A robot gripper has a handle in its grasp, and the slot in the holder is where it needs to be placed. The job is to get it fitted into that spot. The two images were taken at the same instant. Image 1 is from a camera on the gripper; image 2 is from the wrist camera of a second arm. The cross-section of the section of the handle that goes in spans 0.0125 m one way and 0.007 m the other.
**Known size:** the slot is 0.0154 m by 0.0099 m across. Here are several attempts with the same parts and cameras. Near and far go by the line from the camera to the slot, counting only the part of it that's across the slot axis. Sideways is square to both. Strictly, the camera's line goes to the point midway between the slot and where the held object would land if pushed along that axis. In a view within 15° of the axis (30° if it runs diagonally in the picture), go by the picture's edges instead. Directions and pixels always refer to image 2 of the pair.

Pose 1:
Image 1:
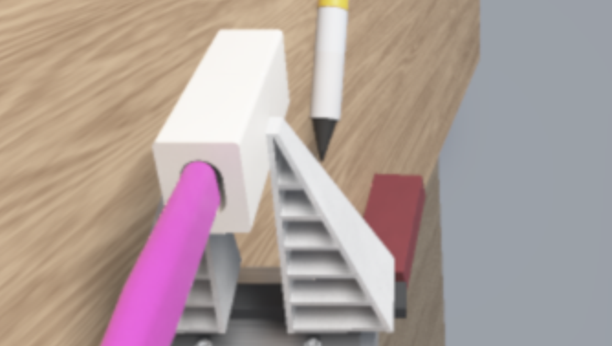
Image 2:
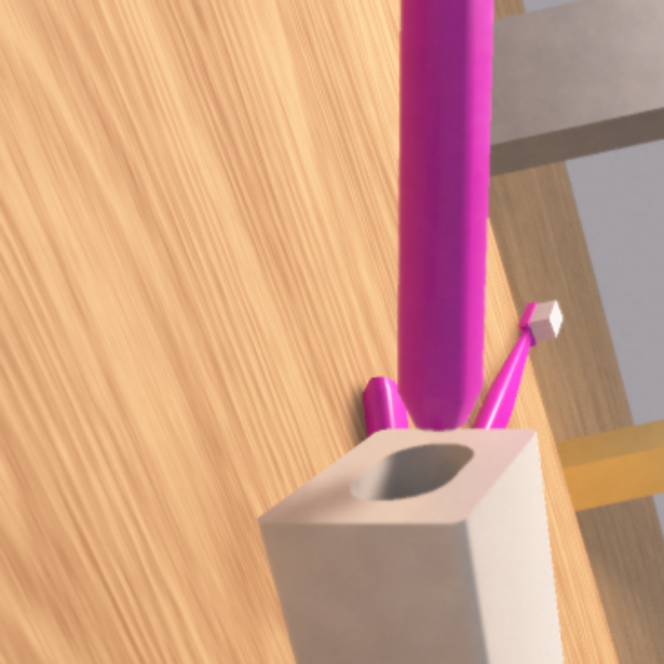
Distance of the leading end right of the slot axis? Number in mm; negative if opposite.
3.3
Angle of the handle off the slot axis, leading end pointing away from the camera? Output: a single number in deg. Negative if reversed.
-7
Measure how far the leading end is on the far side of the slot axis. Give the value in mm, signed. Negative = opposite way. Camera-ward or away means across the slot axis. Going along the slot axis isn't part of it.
3.1
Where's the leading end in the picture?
(441, 424)
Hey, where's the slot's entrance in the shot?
(415, 469)
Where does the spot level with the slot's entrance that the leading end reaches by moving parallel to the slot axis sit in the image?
(446, 454)
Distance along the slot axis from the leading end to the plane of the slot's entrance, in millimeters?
3.5 mm

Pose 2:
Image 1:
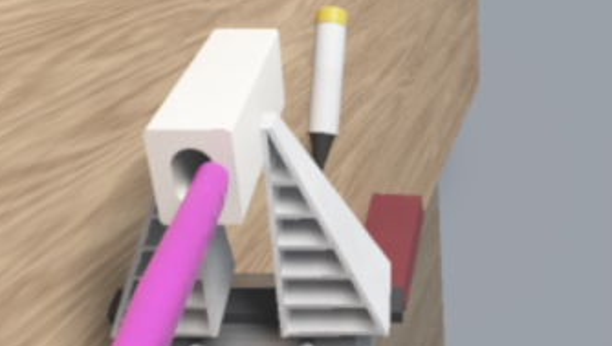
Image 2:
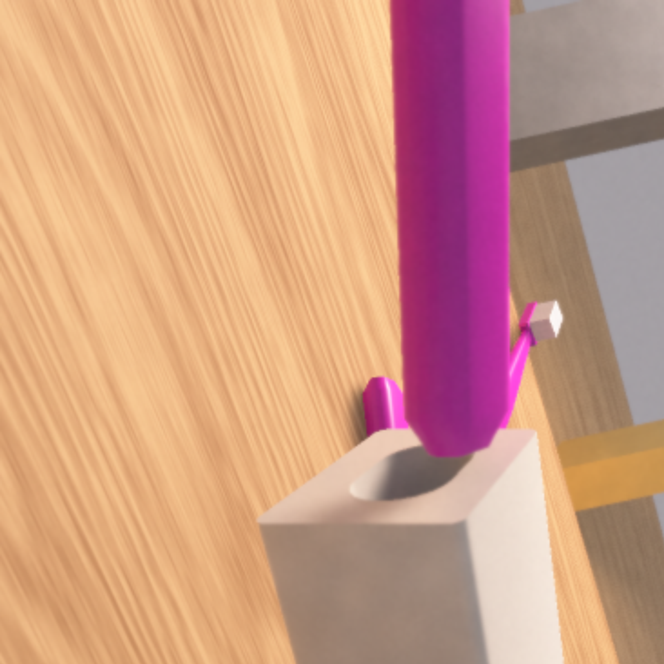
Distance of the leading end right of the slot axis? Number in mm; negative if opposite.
4.6
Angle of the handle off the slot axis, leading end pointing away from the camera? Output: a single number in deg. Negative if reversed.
-5
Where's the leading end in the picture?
(459, 448)
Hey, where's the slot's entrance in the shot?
(415, 469)
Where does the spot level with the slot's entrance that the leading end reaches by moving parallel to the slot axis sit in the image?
(462, 468)
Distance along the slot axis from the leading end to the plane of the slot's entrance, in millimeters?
2.2 mm

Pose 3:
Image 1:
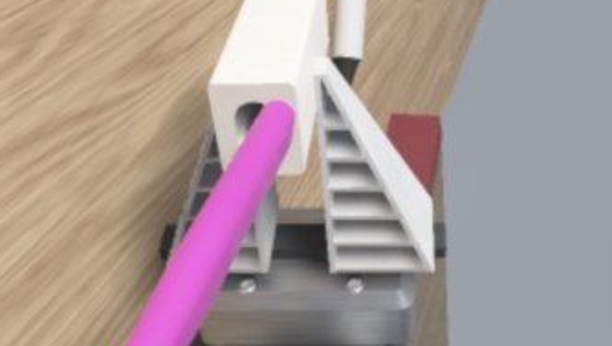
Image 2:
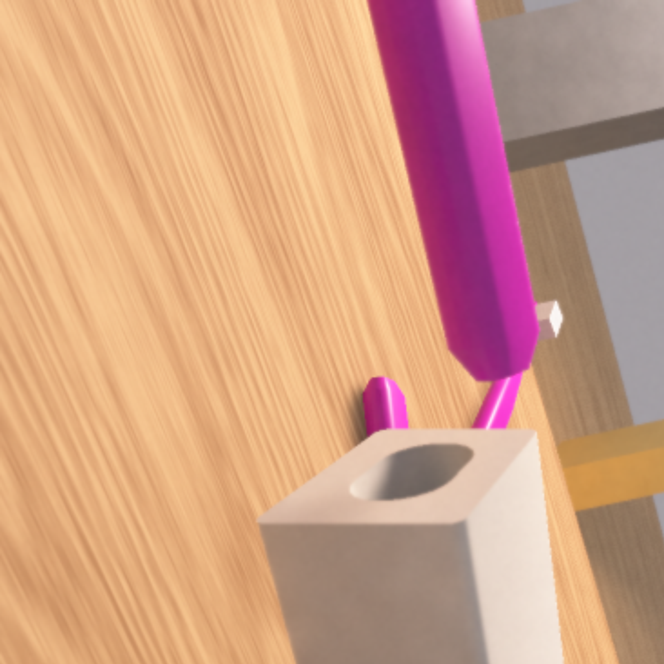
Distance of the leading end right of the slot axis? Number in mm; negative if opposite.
10.4
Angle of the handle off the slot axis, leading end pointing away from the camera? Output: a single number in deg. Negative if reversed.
-7
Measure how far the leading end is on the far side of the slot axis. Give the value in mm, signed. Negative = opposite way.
4.9
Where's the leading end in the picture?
(503, 374)
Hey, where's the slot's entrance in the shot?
(415, 469)
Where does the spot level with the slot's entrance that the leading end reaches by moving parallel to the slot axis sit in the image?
(511, 440)
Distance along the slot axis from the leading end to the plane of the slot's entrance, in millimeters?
8.1 mm

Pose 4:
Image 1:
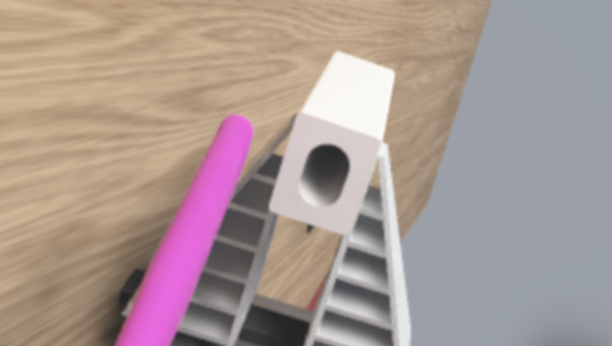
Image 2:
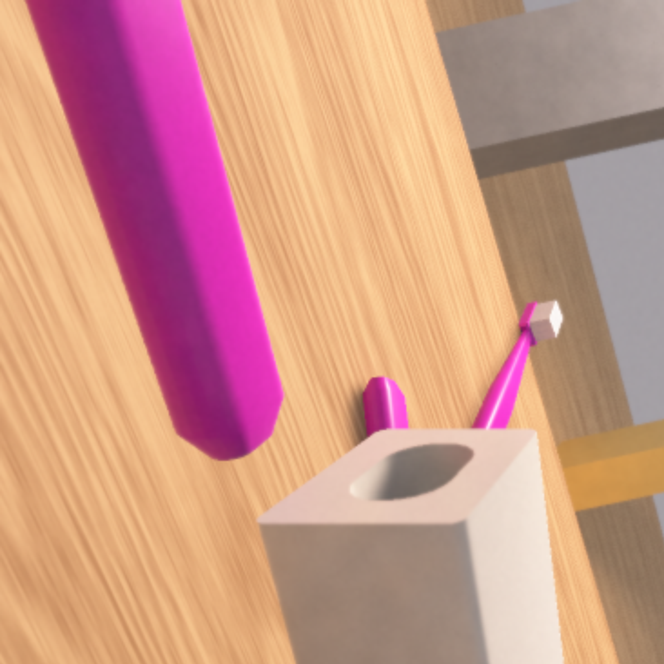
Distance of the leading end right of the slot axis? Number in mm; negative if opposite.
-15.4
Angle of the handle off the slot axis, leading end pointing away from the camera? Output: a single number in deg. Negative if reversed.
9
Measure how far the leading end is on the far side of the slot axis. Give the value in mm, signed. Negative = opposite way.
14.3
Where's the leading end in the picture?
(241, 443)
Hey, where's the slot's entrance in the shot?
(415, 469)
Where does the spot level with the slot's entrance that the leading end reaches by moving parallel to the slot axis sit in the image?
(245, 455)
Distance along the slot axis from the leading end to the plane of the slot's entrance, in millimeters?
1.5 mm

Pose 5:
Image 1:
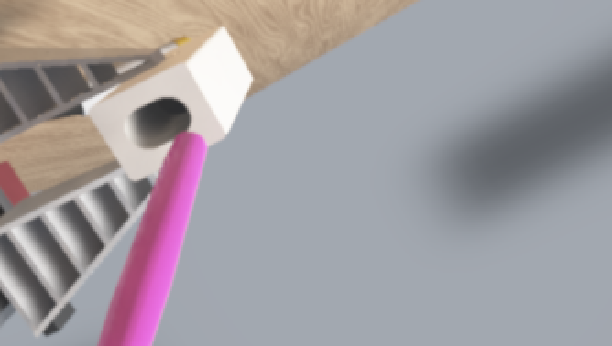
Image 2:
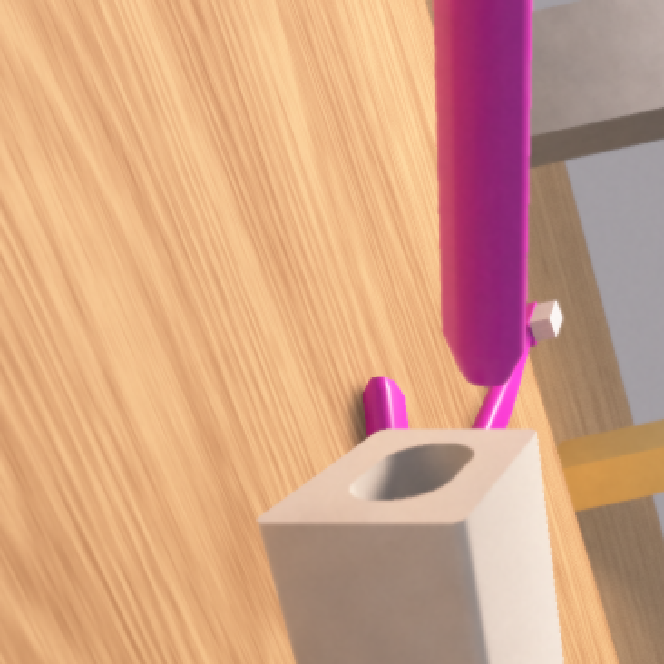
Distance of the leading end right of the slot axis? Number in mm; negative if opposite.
8.2
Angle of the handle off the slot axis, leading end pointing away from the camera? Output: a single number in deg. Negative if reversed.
6
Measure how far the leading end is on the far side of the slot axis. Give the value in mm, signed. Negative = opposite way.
2.1
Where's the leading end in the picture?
(483, 374)
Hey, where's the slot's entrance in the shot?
(415, 469)
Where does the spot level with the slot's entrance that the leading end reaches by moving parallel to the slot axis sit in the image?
(493, 451)
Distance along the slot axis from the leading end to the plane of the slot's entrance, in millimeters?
9.0 mm

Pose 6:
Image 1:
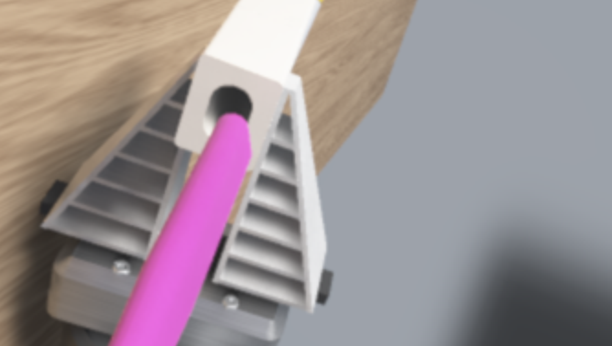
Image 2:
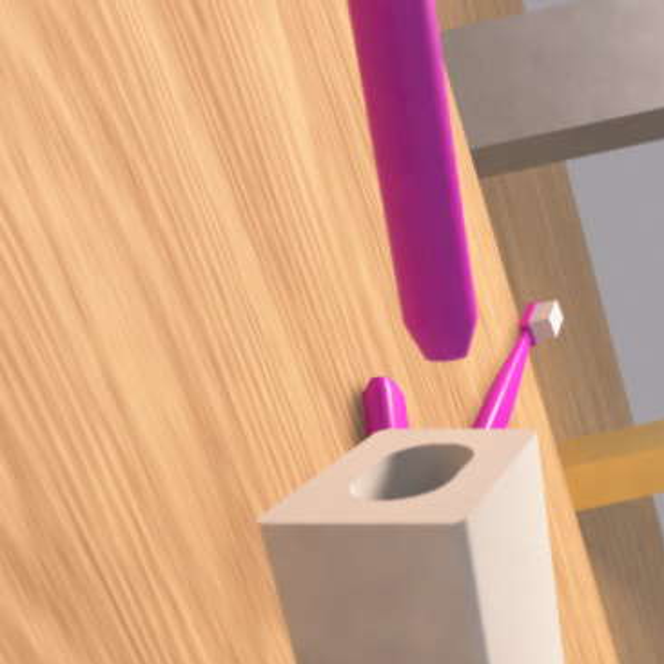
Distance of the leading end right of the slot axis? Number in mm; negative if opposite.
4.8
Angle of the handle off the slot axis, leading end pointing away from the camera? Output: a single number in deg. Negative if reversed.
0
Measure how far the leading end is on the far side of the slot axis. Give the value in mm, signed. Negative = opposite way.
1.1
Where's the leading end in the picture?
(446, 352)
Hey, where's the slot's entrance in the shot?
(415, 469)
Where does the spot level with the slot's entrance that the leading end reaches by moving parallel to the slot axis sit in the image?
(462, 458)
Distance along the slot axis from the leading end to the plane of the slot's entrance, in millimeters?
12.0 mm
